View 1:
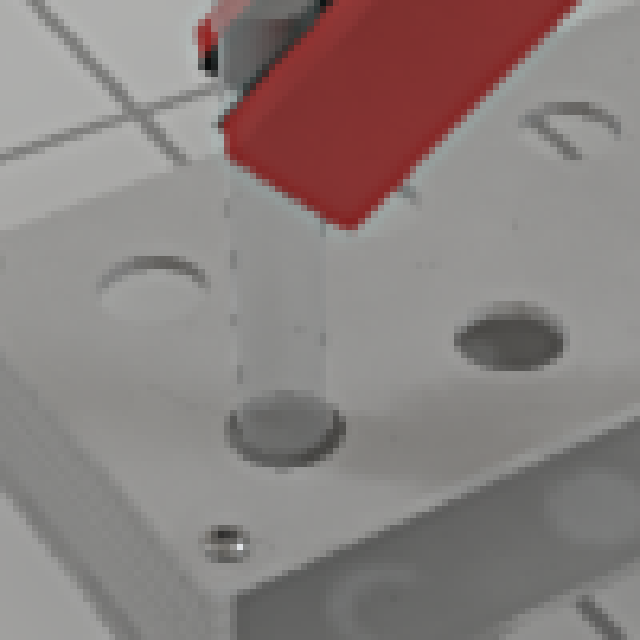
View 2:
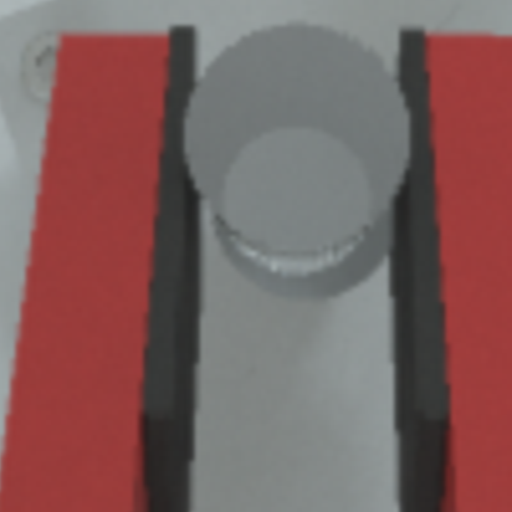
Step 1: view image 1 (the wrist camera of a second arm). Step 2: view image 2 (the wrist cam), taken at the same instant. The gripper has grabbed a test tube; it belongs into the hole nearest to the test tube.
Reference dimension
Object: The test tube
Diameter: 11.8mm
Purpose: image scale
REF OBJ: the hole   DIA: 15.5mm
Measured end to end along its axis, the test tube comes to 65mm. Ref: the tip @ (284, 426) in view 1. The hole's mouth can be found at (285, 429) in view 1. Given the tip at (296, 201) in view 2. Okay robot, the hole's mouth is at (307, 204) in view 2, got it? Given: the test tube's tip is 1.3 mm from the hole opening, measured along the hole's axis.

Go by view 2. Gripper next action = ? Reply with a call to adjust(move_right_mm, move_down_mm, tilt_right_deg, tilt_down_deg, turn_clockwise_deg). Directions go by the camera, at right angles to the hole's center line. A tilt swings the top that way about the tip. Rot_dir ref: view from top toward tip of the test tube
adjust(0.8, 0.2, 0, 0, 0)
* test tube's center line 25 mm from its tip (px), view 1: (277, 272)
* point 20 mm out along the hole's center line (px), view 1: (281, 308)
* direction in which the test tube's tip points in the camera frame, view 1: [0.04, 0.75, 0.66]
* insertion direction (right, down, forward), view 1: [0.03, 0.75, 0.66]
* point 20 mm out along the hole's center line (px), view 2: (308, 192)
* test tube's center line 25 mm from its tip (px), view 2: (296, 182)
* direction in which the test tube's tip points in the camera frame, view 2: [0.02, 0.09, 1.00]
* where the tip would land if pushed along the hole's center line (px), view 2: (296, 201)
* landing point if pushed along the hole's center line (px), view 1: (284, 434)
